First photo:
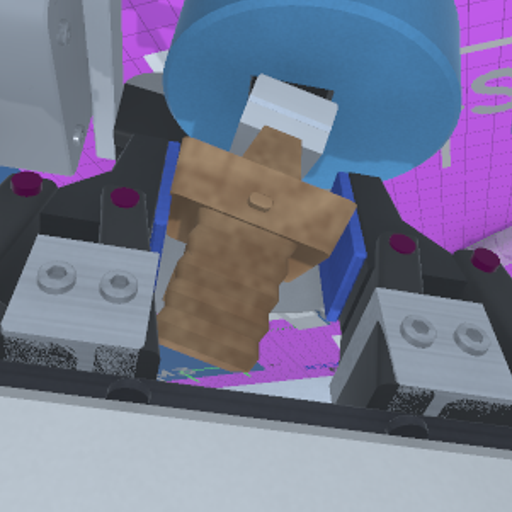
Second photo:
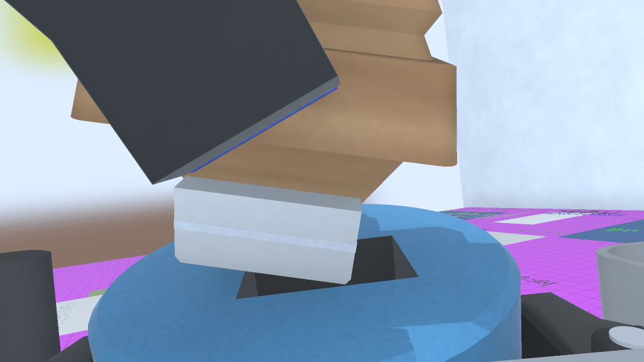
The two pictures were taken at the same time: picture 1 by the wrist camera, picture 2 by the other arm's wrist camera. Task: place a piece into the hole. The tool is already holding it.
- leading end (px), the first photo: x=287, y=111
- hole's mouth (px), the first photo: x=284, y=118
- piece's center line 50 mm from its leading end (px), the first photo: x=200, y=341
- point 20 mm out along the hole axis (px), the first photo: x=271, y=194
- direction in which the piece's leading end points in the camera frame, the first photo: [0.34, -0.88, 0.33]
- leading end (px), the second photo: x=272, y=245
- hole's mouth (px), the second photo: x=324, y=262
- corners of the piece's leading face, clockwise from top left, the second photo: x=214, y=214, x=346, y=231, x=345, y=284, x=180, y=262
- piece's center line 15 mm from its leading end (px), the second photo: x=279, y=153
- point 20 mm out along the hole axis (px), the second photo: x=310, y=136
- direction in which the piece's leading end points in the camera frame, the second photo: [-0.11, 0.93, 0.35]
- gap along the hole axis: 3.9 mm
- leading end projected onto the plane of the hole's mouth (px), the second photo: x=275, y=268
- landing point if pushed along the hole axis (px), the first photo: x=289, y=97
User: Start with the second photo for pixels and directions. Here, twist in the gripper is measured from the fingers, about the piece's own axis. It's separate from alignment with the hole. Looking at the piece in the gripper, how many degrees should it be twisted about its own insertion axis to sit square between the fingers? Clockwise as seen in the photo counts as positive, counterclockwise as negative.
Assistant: 1.9°
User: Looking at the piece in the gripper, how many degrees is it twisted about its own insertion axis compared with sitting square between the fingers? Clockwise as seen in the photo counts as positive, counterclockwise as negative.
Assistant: -1.9°
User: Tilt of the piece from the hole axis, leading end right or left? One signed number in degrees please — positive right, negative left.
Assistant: -11.6
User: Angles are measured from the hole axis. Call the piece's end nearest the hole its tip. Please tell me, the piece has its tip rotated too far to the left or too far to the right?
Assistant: Too far to the left.
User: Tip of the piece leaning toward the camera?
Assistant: No
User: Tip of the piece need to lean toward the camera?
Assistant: Yes
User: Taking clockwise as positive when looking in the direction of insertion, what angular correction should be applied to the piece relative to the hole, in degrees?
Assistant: -6.2°
